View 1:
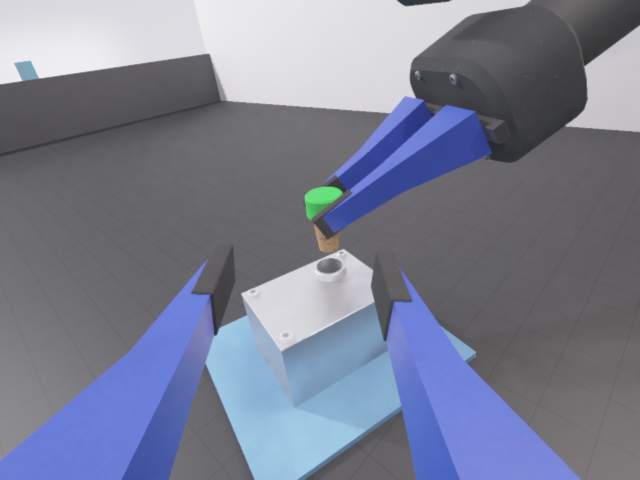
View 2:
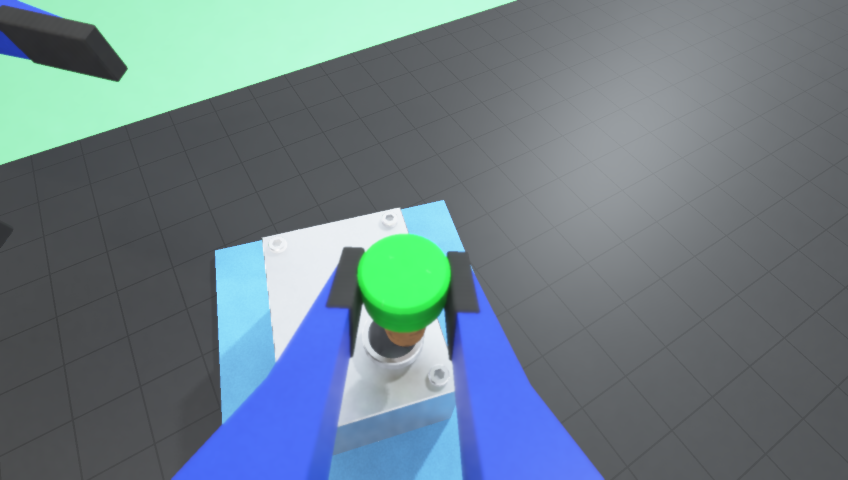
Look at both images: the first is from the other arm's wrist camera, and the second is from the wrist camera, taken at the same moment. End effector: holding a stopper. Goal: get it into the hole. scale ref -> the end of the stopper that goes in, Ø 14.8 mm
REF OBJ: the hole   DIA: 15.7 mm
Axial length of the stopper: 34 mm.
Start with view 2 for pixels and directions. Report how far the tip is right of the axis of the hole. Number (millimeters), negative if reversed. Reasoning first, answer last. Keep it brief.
Tip at [405, 327], hole at [393, 333]
Gap along the axis ≈ 10.0 mm
Pushed straight in, it lands at [406, 339]
Its miss has a component of 12.5 px right
Scale that way ≈ 3.24 px/mm
Offset = 12.5 / 3.24 = 3.9 mm
Answer: +3.9
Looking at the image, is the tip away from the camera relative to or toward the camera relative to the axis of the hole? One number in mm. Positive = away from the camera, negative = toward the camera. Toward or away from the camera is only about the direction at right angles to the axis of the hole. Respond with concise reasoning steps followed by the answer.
View 2: tip at [405, 327], hole at [393, 333]
View 1: tip at [329, 247], hole at [329, 265]
Let g be the gap along the axis, d the offset away from view 2's camera, and s the offset to the right in view 2
s ≈ 3.8 mm
In view 2 it looks 1.4 mm out along the axis: 0.36 g + 0.93 d - 0.04 s = 1.4
In view 1 it looks 10.7 mm out along the axis: 0.82 g - 0.17 d + 0.55 s = 10.7
Solving: g = 10.0 mm, d = -2.2 mm
Answer: -2.2
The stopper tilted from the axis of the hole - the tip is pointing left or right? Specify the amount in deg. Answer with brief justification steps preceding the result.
Tip at [405, 327]
30 mm back along its center line: [404, 277]
If it were straight, that would be at [404, 277]
The difference has a component of 0.3 px left
At about 4.34 px/mm, that's 0.3 / 4.34 = 0.1 mm
Its top leans asin(0.1 / 30) = 0° that way
Answer: 0°
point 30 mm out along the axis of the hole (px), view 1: [324, 220]
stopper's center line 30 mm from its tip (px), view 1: [324, 200]
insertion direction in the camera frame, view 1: [0.11, 0.85, 0.51]
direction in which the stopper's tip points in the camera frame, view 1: [0.10, 0.85, 0.51]
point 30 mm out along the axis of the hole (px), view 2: [389, 289]
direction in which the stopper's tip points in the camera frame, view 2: [-0.02, 0.55, 0.84]
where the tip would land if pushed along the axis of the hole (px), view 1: [330, 261]
